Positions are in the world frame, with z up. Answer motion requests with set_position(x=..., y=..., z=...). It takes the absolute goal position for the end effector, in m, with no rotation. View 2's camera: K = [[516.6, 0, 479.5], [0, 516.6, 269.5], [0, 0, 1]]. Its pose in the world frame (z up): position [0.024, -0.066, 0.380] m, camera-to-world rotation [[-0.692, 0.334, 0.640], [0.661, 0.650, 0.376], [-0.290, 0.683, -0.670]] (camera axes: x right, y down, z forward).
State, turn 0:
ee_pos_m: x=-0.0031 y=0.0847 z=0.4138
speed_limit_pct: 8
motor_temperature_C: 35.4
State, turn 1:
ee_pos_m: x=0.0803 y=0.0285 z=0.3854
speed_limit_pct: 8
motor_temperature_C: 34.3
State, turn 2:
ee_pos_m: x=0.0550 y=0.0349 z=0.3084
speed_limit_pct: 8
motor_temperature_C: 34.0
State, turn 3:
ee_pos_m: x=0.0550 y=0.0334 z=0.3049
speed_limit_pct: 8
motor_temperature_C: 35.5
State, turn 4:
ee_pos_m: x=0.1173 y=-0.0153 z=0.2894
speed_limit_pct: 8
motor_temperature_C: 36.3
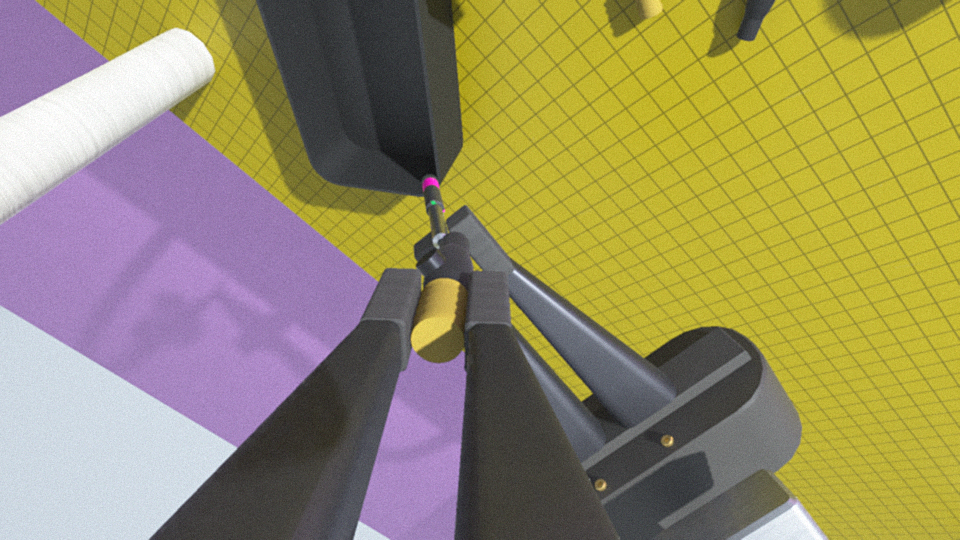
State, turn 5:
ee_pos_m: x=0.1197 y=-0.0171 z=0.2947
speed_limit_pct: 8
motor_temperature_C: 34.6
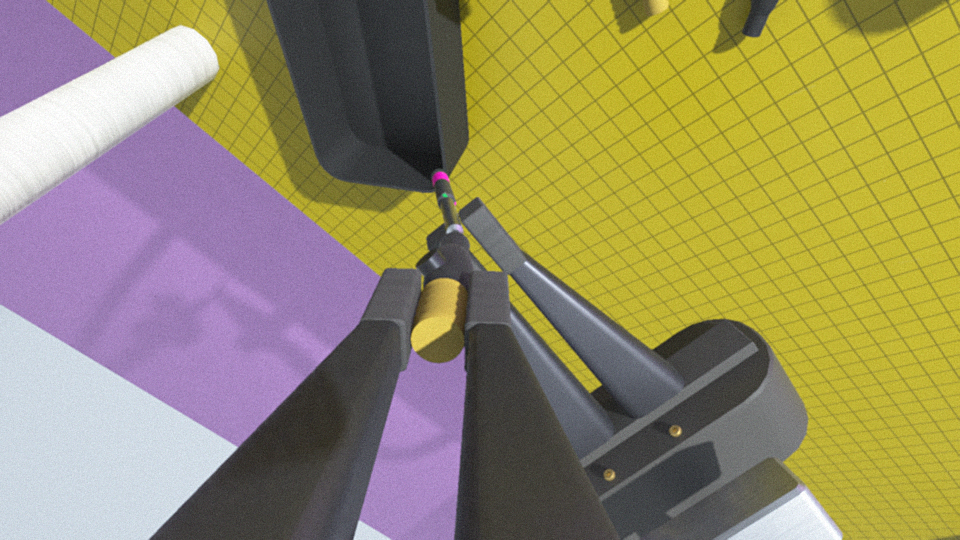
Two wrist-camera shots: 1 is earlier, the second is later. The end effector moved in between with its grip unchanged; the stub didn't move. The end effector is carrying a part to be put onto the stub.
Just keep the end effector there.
set_position(x=0.1197, y=-0.0171, z=0.2947)
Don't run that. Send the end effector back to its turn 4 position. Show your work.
Now at x=0.1197 y=-0.0171 z=0.2947
Move by x=-0.0024 y=0.0018 z=-0.0053
x: 0.1197 - 0.0024 = 0.1173
y: -0.0171 + 0.0018 = -0.0153
z: 0.2947 - 0.0053 = 0.2894
So: set_position(x=0.1173, y=-0.0153, z=0.2894)
